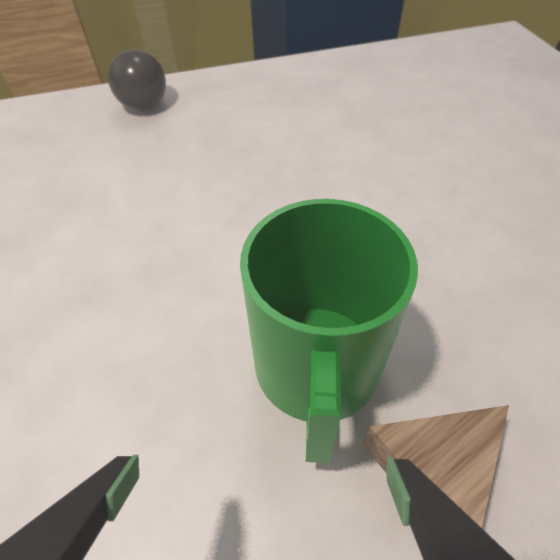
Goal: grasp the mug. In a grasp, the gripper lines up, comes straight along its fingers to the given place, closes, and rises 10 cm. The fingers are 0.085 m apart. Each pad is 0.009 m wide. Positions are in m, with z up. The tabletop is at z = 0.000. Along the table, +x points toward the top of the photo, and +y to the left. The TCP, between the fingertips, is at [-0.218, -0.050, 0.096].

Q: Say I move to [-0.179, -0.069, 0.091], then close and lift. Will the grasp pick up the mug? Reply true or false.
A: false
